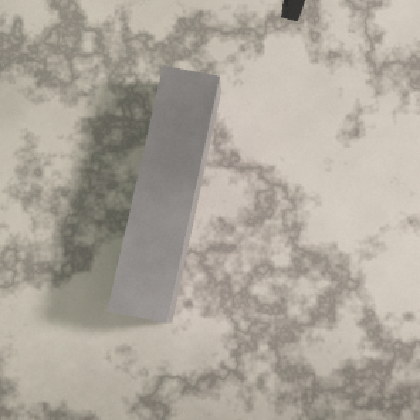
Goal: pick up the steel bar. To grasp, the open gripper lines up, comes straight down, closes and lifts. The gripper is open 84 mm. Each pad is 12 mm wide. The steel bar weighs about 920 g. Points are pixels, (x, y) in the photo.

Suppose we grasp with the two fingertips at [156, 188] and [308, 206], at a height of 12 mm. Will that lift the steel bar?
No
